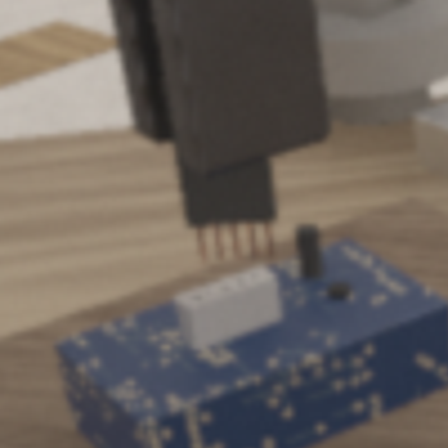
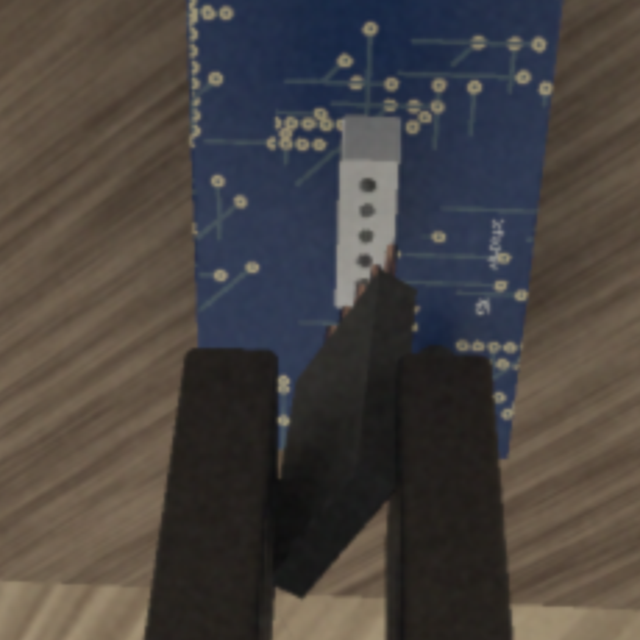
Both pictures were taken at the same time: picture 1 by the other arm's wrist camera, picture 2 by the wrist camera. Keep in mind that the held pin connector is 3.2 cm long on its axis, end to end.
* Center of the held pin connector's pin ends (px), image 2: (361, 289)
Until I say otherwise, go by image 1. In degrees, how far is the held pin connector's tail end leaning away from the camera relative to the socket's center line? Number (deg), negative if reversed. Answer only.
-3
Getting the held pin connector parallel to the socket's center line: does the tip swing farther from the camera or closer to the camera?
Closer
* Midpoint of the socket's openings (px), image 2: (366, 236)
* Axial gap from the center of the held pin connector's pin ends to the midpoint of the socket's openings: 4.2 mm
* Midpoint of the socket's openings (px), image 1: (225, 286)
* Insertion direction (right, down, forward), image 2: [0.07, -0.66, 0.74]
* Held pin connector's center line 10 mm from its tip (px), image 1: (230, 201)
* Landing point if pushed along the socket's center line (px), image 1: (242, 281)
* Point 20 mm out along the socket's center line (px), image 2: (360, 375)
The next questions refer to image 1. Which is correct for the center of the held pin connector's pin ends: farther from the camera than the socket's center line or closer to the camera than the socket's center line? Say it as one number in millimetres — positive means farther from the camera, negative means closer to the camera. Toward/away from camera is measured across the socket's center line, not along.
0.9
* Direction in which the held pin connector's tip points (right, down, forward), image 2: [0.12, -0.66, 0.74]
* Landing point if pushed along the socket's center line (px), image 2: (362, 262)
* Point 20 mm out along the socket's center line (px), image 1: (206, 170)
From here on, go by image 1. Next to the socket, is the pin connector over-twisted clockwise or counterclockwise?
clockwise
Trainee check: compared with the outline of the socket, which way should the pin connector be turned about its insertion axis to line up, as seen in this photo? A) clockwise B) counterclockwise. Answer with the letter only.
B
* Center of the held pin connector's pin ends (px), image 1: (238, 258)
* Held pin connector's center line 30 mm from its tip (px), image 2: (330, 519)
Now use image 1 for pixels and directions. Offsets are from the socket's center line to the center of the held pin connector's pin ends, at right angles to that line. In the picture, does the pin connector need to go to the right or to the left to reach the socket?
It needs to go to the left.
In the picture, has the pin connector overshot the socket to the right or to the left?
It has overshot to the right.
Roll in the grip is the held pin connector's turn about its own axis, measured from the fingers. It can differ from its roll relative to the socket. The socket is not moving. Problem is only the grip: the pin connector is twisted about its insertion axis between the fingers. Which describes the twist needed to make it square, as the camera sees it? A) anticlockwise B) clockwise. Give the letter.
A
